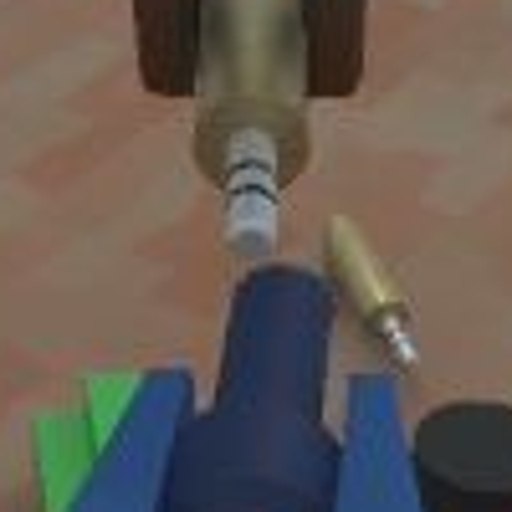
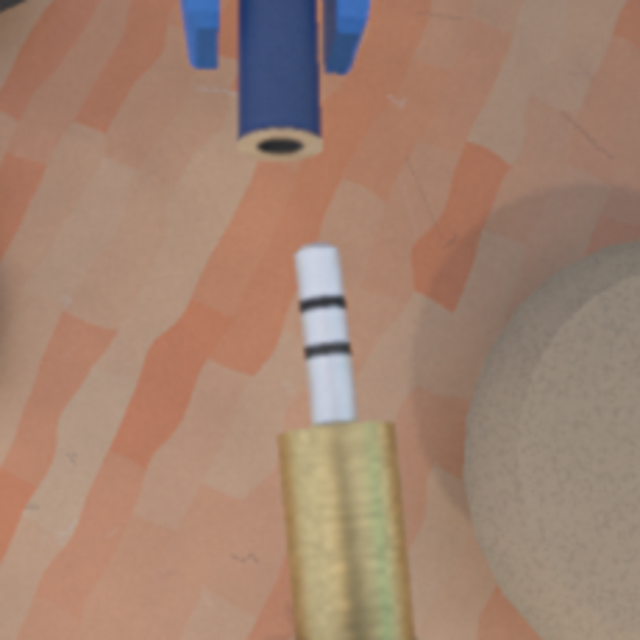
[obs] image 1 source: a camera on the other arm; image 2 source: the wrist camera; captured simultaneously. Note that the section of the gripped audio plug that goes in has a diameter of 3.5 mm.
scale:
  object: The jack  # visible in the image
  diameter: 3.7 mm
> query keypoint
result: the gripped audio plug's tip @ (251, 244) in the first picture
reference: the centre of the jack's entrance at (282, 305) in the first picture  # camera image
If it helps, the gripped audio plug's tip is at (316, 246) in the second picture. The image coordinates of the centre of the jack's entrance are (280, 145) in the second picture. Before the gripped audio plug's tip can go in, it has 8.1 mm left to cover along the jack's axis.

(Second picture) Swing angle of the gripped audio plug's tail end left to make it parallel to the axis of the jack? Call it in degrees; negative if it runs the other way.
5
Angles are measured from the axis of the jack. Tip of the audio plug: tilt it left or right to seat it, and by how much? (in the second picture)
Right by 5°
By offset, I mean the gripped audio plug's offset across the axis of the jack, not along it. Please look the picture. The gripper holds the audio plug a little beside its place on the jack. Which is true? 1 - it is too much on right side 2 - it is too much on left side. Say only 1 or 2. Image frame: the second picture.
1
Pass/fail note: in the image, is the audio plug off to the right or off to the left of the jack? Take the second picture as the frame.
Off to the right
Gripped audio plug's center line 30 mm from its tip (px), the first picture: (251, 52)
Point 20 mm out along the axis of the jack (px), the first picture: (303, 155)
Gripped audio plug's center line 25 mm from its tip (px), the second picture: (349, 577)
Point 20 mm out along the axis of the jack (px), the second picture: (282, 401)
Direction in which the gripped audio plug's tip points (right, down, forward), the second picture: [-0.09, -0.98, 0.18]
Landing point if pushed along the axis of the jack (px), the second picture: (314, 148)
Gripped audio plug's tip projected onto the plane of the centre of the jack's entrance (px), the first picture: (240, 309)
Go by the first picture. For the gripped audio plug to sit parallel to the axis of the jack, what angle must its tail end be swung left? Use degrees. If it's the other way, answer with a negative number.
-5
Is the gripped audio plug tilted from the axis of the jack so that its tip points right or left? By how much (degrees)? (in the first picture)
Right, 5°
